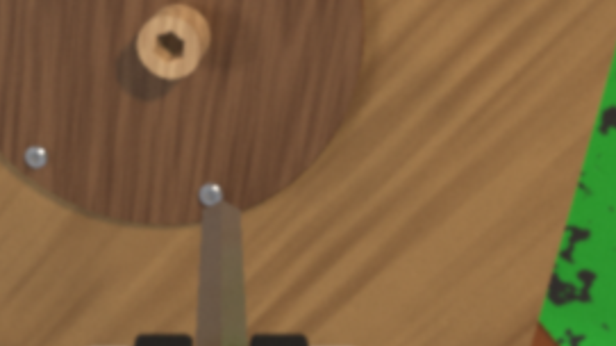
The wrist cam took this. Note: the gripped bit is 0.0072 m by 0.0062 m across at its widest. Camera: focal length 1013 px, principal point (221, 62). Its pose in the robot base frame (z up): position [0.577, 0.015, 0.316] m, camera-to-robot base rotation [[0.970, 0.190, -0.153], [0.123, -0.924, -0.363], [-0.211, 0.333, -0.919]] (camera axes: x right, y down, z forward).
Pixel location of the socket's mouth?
(169, 47)
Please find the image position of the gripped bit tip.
(221, 219)
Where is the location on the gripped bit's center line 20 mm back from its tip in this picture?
(221, 270)
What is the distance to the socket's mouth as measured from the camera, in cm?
23.5 cm
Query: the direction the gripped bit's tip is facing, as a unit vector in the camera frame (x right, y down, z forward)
[0.00, -0.21, 0.98]
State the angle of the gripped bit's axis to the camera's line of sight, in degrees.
20.9
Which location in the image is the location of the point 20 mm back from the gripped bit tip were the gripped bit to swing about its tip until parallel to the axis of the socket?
(192, 285)
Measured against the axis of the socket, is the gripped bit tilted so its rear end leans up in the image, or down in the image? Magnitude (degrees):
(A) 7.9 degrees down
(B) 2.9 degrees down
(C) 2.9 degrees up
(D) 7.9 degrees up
D
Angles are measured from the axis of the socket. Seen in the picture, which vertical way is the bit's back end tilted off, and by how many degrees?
Up, 7.9°
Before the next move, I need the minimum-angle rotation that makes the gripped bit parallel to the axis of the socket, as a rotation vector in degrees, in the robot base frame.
[9, -11, 0]
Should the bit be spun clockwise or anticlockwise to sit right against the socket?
clockwise
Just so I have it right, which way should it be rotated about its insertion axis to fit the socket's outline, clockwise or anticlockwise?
Clockwise
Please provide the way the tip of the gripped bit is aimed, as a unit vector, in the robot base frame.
[-0.19, -0.16, -0.97]
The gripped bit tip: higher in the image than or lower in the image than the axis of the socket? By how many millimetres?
3 mm lower
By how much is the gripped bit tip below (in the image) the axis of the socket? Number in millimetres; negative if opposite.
3
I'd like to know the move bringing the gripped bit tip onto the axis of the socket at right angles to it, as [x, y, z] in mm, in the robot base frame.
[-28.0, 0.0, 0.0]
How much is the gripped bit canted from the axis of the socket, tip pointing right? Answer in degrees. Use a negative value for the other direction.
-12.0
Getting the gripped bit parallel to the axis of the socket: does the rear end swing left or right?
left
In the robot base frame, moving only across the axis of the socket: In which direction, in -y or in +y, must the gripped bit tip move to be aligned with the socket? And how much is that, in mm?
0 mm
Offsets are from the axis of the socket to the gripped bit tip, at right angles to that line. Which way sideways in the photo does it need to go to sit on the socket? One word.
left
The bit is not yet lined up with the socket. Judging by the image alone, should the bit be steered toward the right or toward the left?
Toward the left
